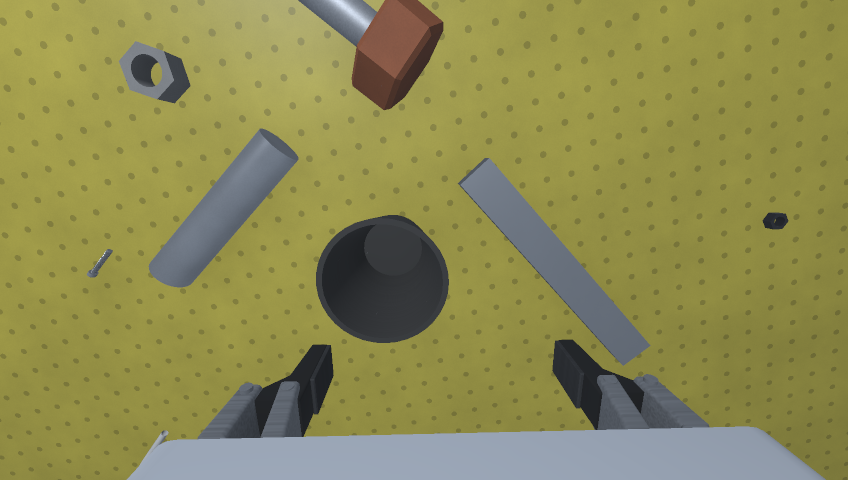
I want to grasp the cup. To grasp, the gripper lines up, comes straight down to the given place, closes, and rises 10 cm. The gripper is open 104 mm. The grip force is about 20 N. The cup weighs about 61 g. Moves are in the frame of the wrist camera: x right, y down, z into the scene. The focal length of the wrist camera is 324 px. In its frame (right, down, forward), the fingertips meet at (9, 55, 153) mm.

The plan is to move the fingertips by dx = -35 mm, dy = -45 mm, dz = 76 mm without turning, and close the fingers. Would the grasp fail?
No

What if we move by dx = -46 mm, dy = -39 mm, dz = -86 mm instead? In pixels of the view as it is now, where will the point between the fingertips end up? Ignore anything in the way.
(245, 320)

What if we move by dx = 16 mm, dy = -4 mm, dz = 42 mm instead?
(464, 325)

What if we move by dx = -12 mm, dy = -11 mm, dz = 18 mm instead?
(419, 325)
